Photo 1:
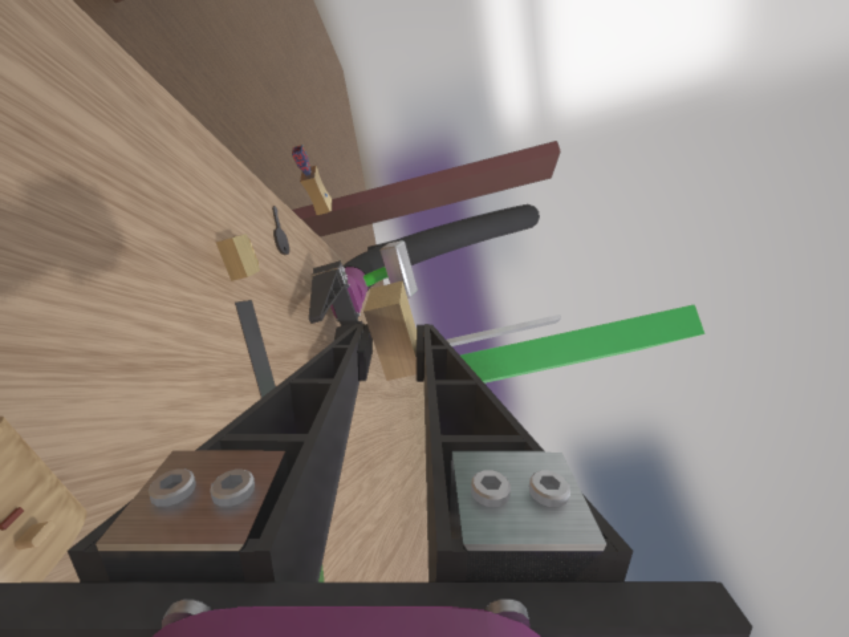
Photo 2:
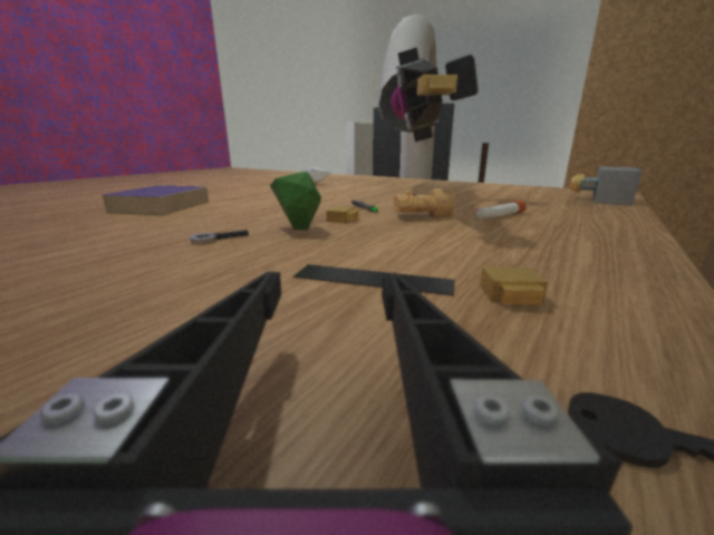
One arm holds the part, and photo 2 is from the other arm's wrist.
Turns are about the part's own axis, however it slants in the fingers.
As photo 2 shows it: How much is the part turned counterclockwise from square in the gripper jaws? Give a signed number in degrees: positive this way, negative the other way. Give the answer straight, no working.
-15

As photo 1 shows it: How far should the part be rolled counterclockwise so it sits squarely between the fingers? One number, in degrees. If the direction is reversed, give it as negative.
-15
